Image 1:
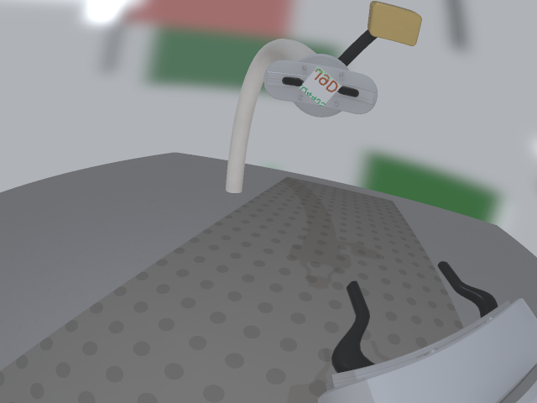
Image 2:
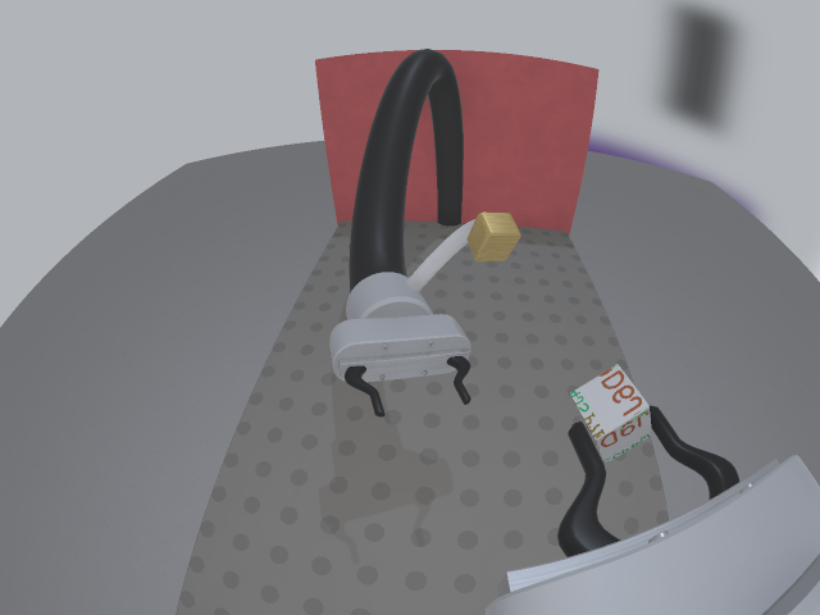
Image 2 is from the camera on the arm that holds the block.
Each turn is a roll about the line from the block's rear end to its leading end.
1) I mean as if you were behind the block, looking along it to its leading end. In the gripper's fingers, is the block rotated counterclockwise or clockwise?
counterclockwise

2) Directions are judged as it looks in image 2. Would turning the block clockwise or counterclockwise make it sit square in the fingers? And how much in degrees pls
clockwise, 31.0°

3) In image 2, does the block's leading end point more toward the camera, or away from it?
away

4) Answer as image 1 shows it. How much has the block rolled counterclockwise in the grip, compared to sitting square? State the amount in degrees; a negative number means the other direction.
-31.0

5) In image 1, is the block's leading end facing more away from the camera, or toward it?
toward

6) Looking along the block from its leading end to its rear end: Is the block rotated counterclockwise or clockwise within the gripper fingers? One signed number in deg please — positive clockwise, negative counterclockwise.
31.0
